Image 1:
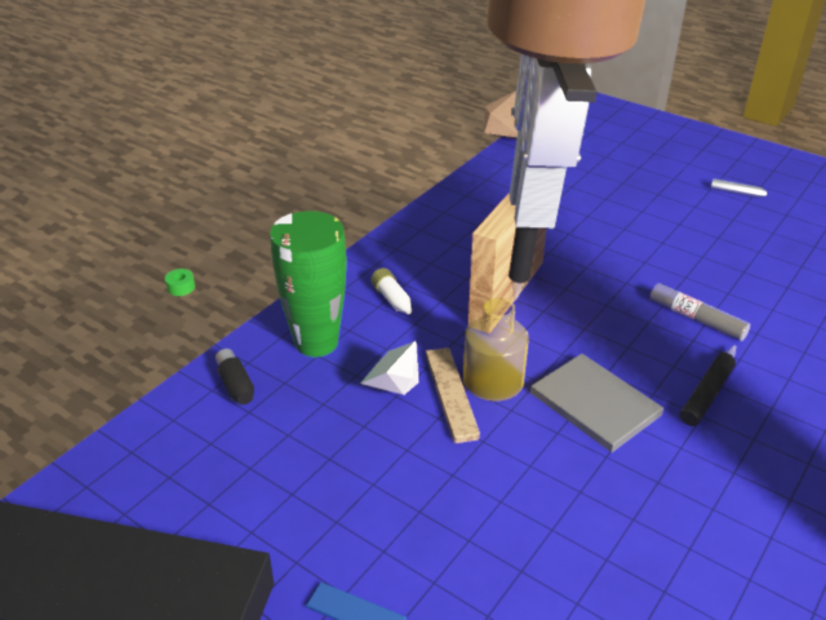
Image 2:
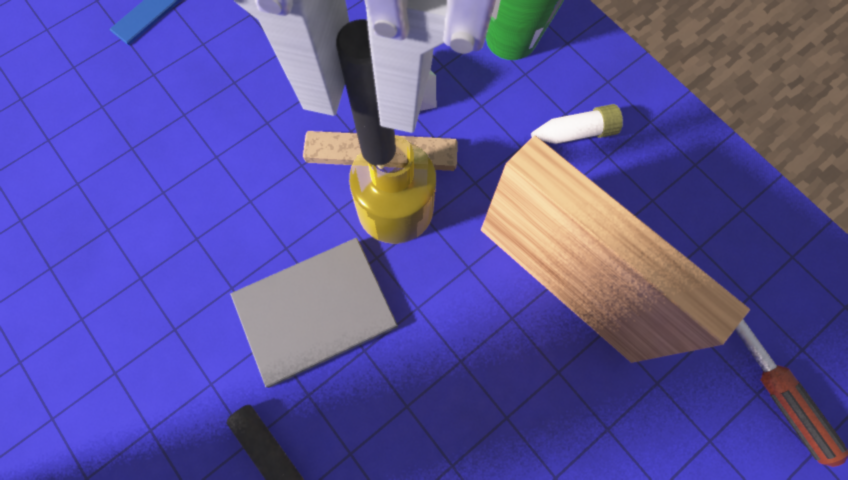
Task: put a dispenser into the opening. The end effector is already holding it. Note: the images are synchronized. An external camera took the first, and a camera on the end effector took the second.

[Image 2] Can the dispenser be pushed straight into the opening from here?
Not yet. Swing the dispenser's rear end 3.3 degrees to the far side, pivoting on its lower end. Shift the dispenser 4.5 mm right and 8.3 mm to the far side. Then guide it straight in.
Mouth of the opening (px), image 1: (499, 307)
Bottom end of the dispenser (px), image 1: (515, 299)
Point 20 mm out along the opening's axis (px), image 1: (501, 281)
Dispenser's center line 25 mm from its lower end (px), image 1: (520, 266)
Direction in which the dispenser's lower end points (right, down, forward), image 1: [-0.06, 0.78, 0.62]
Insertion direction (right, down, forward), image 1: [0.00, 0.78, 0.63]
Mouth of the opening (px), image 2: (390, 155)
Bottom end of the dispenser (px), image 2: (381, 166)
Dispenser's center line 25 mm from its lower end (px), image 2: (377, 140)
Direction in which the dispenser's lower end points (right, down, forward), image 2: [0.00, 0.24, 0.97]
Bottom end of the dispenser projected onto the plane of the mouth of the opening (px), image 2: (382, 174)
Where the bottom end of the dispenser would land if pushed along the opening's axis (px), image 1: (514, 308)
